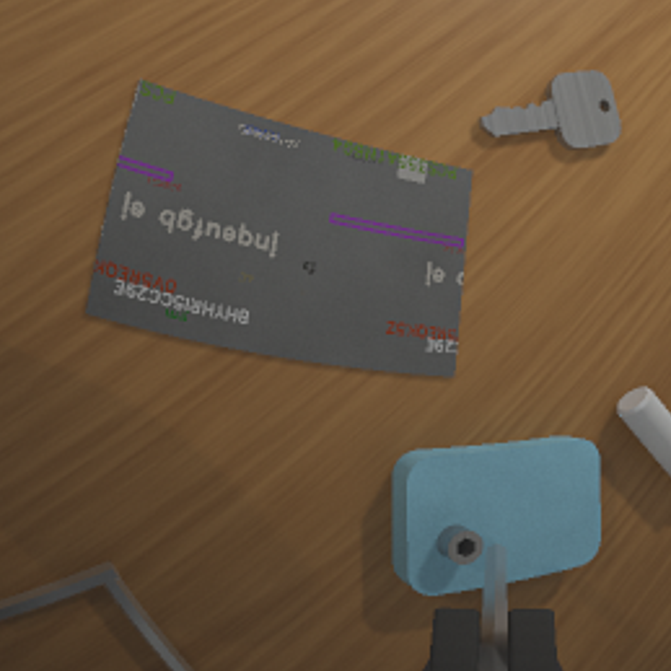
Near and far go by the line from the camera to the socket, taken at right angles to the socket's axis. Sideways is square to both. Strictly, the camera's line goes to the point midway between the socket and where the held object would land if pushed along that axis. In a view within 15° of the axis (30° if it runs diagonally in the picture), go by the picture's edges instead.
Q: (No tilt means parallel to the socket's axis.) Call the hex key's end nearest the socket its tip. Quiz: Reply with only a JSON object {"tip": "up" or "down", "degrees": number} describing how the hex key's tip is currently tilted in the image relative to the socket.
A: {"tip": "up", "degrees": 19}

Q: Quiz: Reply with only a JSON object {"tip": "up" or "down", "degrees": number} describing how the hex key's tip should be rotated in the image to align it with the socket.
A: {"tip": "down", "degrees": 19}

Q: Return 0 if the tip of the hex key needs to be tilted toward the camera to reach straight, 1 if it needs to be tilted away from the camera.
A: 0

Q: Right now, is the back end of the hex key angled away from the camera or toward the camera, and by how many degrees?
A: Toward the camera, 25 degrees

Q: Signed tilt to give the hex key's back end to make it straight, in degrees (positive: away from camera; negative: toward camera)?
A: +25°

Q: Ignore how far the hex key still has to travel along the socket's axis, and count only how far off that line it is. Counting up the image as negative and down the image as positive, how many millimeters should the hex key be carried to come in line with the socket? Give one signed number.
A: +2 mm

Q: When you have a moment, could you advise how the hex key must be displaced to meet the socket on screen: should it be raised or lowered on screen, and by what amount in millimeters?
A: Lowered, 2 mm
